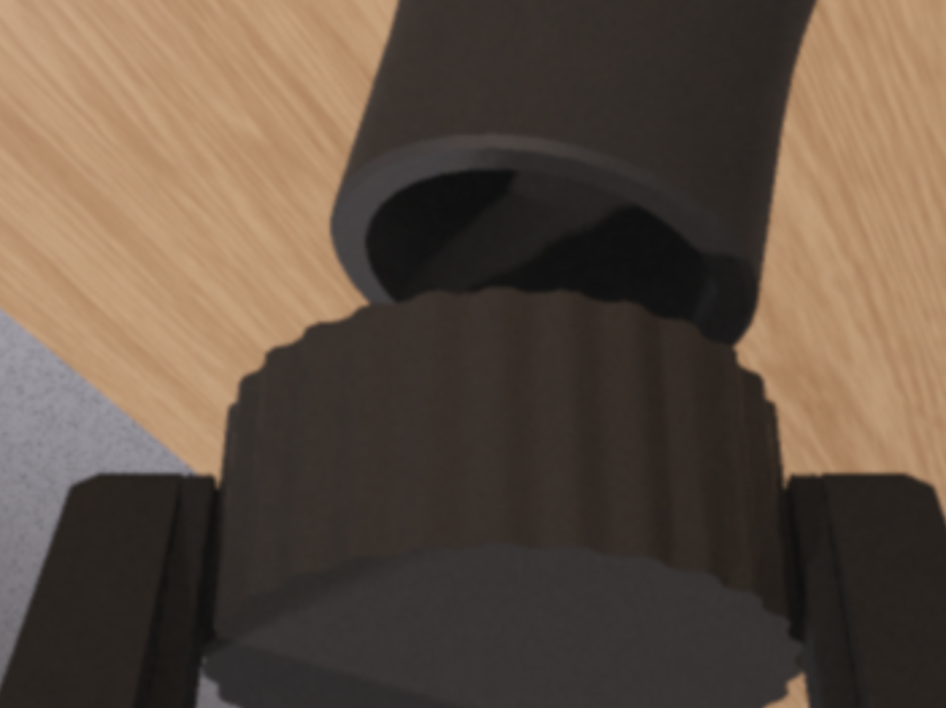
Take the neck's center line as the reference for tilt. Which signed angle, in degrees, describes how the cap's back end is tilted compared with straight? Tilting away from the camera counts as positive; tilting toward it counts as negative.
-2°

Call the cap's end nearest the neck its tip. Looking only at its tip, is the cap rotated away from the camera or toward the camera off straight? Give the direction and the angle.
Away from the camera, 2°

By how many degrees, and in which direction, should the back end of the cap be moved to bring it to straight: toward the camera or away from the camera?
2°, away from the camera

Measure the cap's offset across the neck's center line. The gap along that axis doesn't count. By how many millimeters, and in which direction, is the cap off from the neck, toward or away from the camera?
1 mm away from the camera

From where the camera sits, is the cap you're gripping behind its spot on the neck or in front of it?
Behind

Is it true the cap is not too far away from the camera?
No

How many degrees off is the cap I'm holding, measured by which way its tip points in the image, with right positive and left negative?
-12°

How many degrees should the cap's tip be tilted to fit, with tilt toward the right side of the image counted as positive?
12°

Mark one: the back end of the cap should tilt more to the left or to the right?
left
